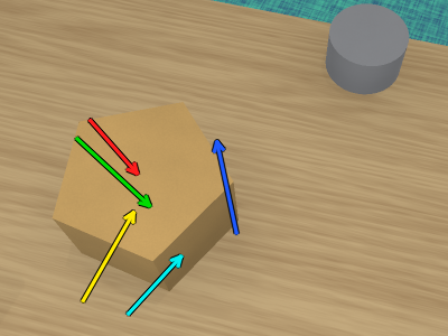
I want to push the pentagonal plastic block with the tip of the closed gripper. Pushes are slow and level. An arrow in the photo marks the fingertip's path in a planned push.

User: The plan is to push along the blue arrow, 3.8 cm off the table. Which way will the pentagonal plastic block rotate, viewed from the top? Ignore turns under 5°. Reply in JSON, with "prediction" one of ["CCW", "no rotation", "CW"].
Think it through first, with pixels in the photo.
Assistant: The push goes from [236, 233] to [216, 141].
In the photo, it goes mostly up.
The center of mass is at [149, 195]. Projected to the push's height, it's at [142, 178].
The push's line passes right of the center of mass.
Pushing up, right of the center of mass, turns it counterclockwise.
Answer: {"prediction": "CCW"}
